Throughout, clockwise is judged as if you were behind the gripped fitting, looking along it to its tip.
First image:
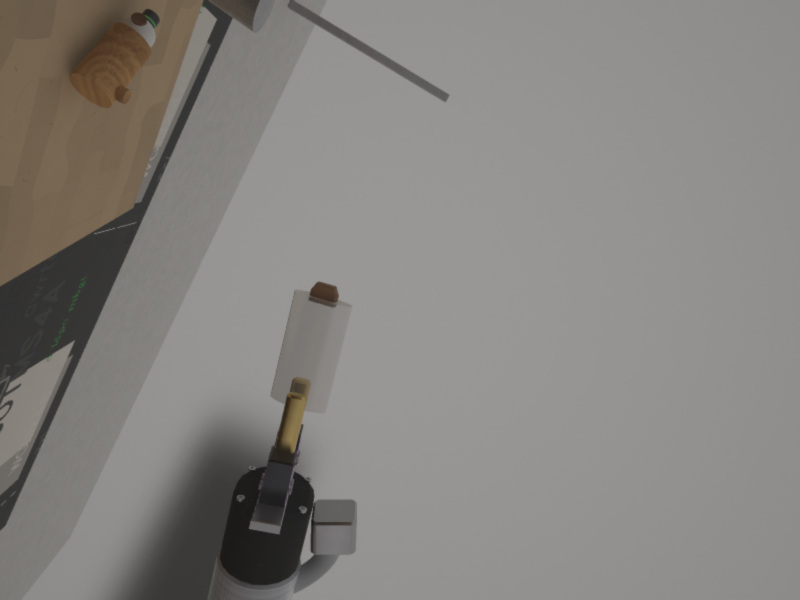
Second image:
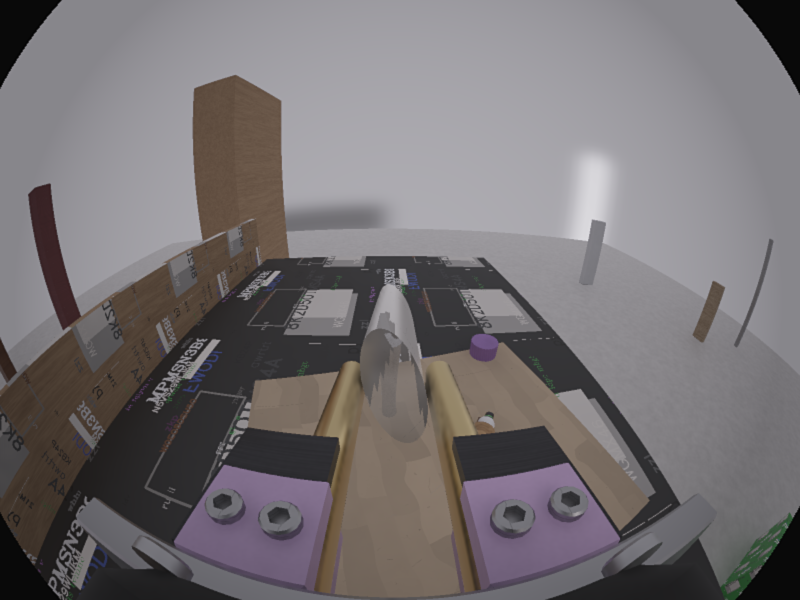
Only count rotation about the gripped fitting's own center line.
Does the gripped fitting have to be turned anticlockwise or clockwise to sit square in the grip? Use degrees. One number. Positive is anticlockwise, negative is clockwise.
-14
